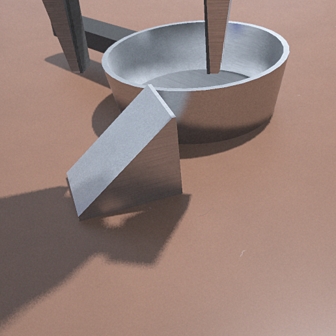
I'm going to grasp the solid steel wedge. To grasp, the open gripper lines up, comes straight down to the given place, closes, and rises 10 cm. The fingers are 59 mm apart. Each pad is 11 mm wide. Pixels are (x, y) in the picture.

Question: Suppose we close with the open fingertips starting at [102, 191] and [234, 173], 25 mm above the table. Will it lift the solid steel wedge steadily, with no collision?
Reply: No.
